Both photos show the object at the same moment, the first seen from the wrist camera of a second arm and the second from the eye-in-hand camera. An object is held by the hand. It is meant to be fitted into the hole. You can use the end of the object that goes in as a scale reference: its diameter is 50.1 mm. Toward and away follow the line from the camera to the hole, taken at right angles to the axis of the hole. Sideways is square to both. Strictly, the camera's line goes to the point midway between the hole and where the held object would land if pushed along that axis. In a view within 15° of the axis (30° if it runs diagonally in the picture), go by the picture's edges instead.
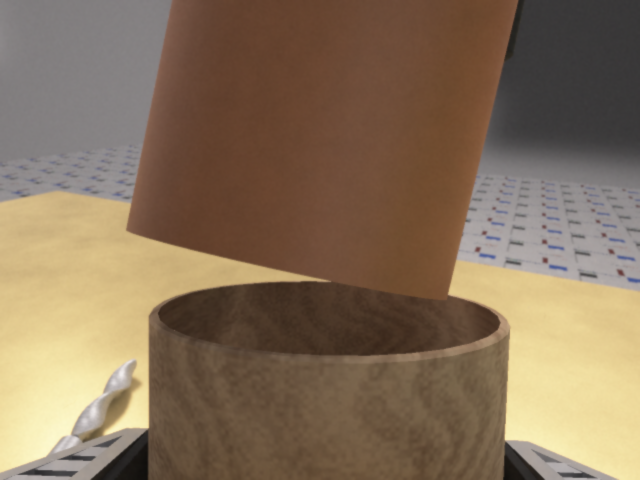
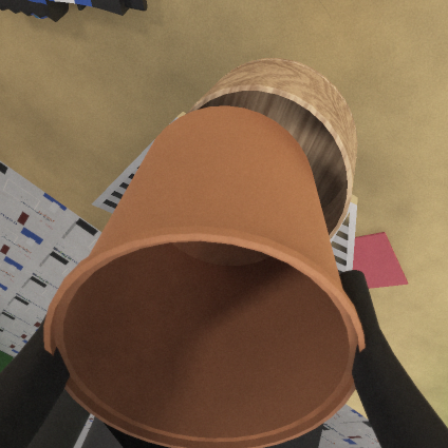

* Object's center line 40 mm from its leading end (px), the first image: (342, 24)
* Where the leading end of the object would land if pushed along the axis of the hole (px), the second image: (234, 185)
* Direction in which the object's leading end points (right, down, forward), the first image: [-0.21, 0.98, -0.02]
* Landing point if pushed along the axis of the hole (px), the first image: (289, 307)

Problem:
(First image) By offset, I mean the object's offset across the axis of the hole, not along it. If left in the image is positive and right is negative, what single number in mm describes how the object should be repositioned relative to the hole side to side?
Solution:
-6.4 mm

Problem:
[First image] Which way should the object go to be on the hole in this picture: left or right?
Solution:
right

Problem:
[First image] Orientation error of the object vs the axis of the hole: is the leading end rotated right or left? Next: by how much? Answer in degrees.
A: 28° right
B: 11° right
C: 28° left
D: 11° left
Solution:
D

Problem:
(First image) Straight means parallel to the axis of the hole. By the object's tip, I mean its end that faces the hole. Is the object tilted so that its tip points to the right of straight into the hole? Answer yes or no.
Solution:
no
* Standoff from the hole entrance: 7.3 mm
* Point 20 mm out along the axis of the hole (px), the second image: (240, 220)
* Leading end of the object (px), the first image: (290, 262)
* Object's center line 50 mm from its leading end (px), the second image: (215, 308)

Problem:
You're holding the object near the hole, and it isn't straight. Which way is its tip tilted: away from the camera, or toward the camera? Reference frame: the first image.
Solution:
toward

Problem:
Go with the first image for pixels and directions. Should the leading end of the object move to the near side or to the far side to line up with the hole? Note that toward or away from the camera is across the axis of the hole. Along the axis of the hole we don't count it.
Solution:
Far side

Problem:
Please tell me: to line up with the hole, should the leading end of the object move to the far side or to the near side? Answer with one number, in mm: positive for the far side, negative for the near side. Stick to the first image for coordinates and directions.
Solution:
2.3
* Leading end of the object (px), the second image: (228, 196)
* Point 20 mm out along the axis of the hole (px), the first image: (330, 186)
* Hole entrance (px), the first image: (328, 305)
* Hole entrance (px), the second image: (256, 187)
